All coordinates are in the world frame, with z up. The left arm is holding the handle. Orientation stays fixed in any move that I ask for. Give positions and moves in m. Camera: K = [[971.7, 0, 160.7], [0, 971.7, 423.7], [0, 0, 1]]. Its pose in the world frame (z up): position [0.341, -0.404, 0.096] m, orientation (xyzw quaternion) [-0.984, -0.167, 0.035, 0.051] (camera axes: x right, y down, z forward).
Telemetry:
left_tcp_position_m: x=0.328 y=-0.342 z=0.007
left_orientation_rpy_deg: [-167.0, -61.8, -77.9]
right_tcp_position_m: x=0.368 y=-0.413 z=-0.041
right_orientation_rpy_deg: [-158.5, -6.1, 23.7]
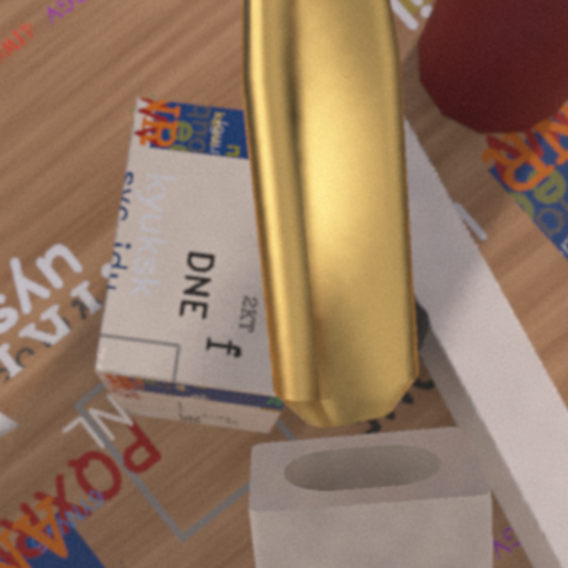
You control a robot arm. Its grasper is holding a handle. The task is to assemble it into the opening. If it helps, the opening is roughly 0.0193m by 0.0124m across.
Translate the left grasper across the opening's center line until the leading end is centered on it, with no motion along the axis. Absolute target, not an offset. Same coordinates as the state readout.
x=0.329 y=-0.338 z=0.002
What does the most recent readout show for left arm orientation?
[-167.0, -61.8, -77.9]
